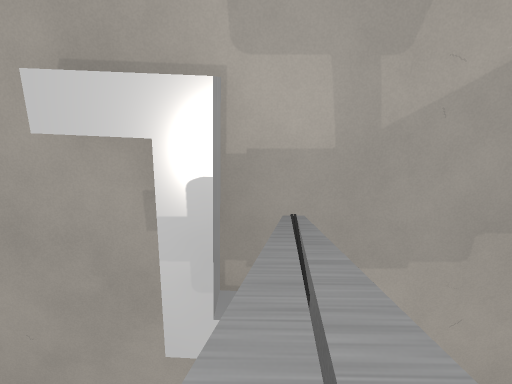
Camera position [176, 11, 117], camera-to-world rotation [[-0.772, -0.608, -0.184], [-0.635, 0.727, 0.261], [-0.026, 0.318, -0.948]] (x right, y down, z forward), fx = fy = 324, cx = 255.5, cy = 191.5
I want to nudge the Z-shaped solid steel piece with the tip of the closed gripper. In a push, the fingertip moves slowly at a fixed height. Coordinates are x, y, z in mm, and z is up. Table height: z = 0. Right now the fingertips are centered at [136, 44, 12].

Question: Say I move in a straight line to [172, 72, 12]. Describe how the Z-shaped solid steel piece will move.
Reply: It slides along with almost no turn.

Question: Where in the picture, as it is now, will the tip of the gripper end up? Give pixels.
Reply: [165, 229]

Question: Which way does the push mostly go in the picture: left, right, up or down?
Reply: left

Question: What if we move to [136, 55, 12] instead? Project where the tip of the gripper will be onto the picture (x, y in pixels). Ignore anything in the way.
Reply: [271, 256]

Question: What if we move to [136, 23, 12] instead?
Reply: [332, 193]
